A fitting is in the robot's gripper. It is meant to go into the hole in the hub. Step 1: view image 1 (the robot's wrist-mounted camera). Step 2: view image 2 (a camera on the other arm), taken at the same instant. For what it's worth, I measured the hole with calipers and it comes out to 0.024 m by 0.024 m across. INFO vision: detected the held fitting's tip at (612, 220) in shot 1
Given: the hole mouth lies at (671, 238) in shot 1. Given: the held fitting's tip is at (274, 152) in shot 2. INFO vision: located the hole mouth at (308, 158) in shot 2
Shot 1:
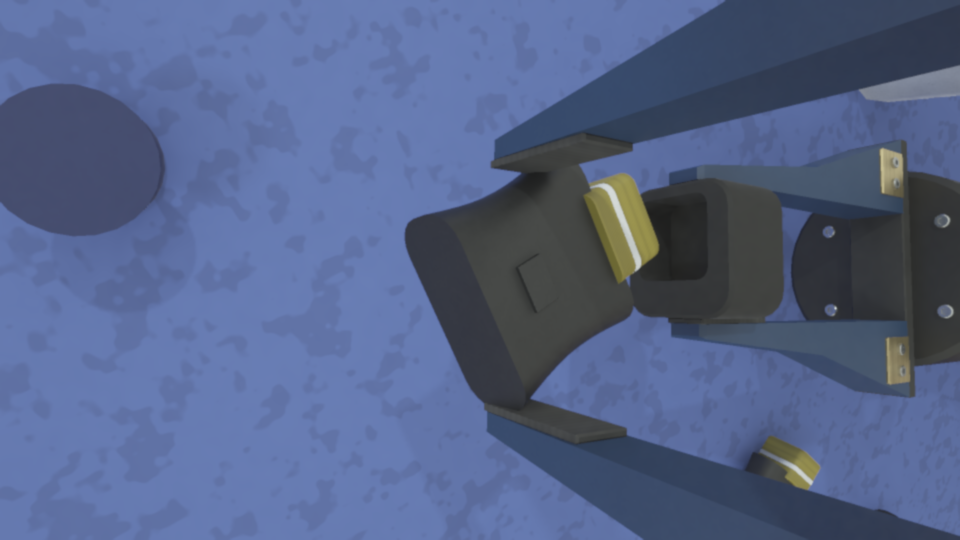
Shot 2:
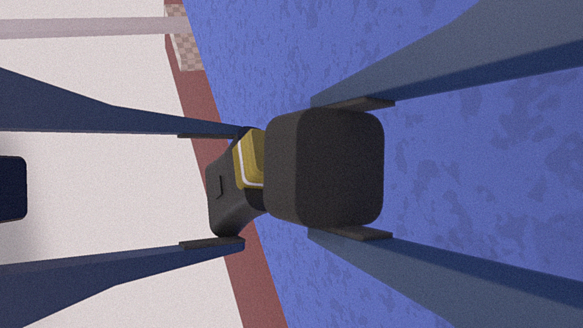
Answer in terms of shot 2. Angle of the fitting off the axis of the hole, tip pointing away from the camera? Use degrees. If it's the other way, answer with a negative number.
+9.5
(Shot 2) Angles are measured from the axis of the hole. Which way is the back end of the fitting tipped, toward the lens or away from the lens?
Toward the lens
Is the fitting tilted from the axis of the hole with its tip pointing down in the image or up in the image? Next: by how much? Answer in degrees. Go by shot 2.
26.0° up
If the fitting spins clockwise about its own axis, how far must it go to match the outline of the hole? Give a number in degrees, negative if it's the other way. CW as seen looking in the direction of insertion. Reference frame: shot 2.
+3.7
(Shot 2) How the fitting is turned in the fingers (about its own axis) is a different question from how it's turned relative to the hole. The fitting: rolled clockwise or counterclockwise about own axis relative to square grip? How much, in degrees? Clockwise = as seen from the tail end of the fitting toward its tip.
7.9° counterclockwise
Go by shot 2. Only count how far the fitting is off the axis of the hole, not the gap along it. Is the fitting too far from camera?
No
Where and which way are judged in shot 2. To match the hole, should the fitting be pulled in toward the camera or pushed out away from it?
Pushed out
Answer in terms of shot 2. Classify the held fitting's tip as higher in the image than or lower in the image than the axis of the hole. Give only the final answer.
Higher
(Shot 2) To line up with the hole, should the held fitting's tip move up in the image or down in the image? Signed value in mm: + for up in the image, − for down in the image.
-3.1
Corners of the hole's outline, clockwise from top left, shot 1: (638, 202), (706, 190), (708, 279), (639, 281)
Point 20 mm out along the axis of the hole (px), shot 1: (621, 233)
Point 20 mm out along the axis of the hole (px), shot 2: (283, 158)
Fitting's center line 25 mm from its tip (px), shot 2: (248, 175)
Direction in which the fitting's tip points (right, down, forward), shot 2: [0.55, -0.44, -0.71]
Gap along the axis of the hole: 24.9 mm
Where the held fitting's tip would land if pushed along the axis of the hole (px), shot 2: (304, 150)
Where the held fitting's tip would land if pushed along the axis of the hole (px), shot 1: (675, 227)
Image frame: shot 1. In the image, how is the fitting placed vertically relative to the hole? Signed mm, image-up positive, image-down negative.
+3.2 mm
